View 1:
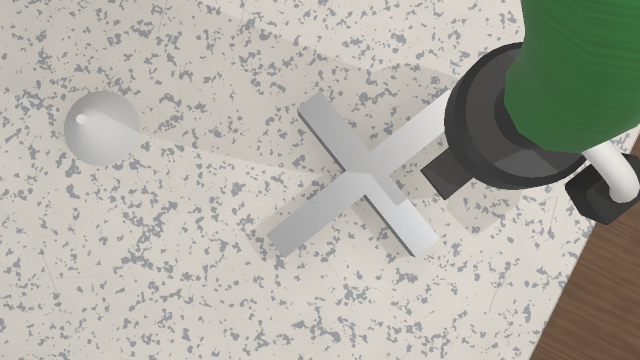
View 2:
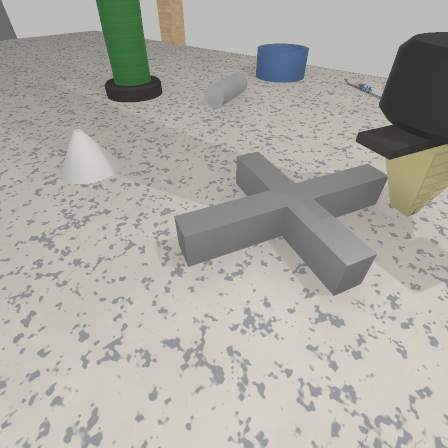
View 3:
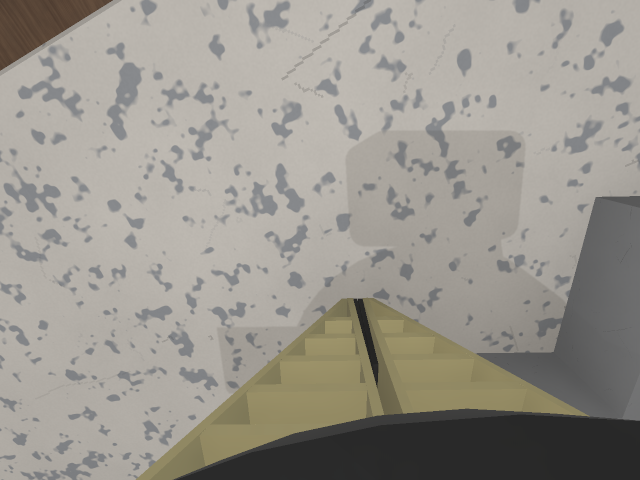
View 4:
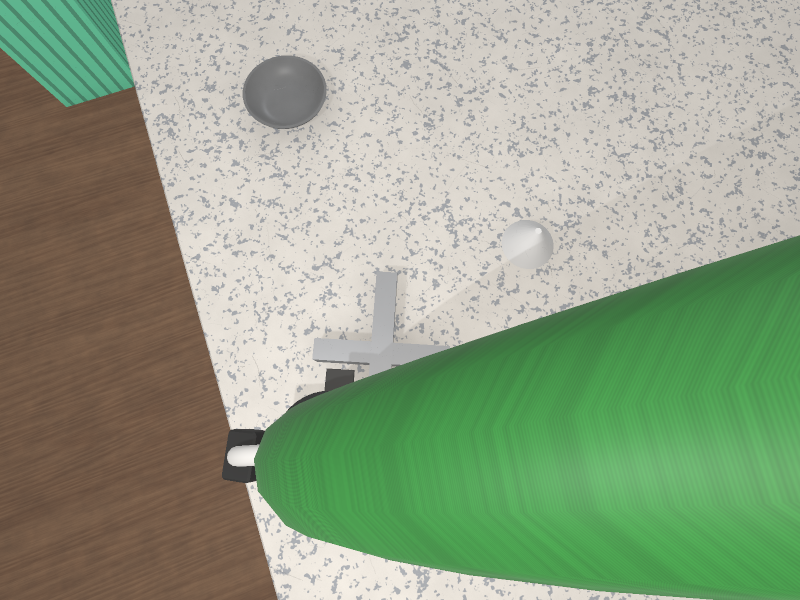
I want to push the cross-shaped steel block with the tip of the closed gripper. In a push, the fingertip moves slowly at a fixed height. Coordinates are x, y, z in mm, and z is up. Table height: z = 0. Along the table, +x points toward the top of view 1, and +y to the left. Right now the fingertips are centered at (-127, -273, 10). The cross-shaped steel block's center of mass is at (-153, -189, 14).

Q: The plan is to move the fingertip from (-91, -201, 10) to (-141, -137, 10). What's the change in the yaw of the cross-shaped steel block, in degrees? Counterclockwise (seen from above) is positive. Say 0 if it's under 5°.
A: 37

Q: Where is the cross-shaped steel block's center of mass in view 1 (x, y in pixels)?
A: (366, 174)
